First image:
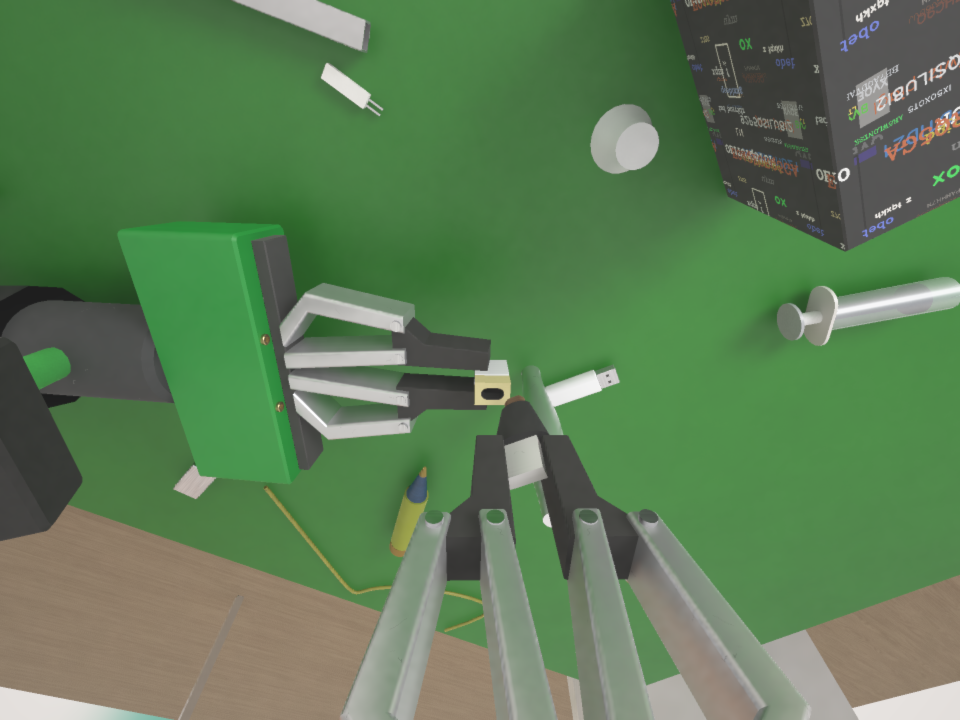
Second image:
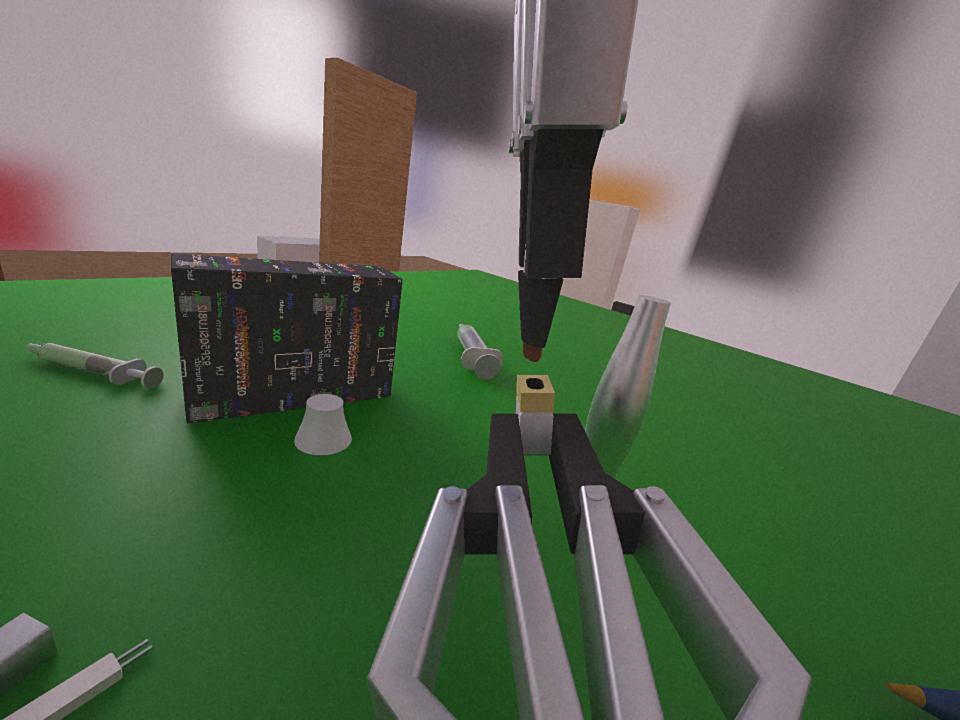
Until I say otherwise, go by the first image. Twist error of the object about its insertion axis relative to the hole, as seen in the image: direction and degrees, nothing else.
counterclockwise 25°
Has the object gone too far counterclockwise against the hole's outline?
Yes
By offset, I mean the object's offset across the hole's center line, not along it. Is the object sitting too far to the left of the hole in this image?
No
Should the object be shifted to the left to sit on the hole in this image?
Yes
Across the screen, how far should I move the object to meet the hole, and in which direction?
9 mm to the left
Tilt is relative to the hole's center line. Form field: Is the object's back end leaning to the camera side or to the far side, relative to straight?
The back end leans 3° to the far side.
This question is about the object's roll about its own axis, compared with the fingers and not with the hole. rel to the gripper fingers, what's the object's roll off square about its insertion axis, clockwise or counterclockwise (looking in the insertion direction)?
counterclockwise
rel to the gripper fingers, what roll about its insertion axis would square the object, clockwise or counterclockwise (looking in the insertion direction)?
clockwise
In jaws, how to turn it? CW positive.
+25°
